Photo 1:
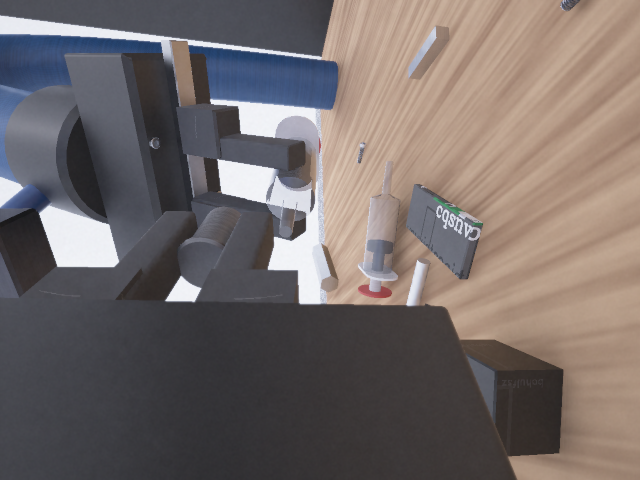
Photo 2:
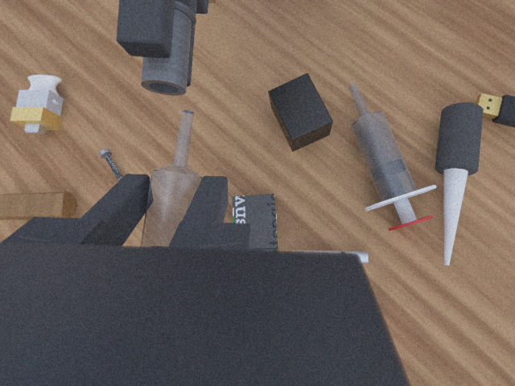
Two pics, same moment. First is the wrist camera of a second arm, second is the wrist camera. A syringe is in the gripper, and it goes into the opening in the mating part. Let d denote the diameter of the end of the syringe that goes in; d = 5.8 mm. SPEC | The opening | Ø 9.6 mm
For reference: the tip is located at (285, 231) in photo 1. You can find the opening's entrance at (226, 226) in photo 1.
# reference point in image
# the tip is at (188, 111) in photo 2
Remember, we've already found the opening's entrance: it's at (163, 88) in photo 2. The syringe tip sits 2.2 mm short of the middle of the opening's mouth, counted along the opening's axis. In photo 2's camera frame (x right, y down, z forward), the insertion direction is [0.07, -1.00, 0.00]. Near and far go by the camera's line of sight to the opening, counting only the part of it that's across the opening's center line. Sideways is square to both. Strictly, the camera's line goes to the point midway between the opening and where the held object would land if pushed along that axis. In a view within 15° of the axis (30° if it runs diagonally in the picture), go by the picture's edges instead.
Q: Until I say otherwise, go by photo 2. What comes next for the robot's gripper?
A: Tilt the syringe's rear end 4 degrees right, pivoting on its tip. Move the syringe 9 mm left and 18 mm towards the camera. Then push it straight in.
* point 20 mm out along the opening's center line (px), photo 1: (239, 202)
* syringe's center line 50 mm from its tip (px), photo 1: (294, 175)
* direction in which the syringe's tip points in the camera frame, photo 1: [-0.01, 0.54, -0.84]
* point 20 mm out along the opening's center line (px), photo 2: (159, 148)
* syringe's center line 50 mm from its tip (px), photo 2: (168, 237)
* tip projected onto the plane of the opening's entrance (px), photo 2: (188, 106)
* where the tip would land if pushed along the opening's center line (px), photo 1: (284, 234)

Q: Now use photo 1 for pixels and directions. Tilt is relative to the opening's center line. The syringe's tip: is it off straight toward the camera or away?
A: Away, by 3°.
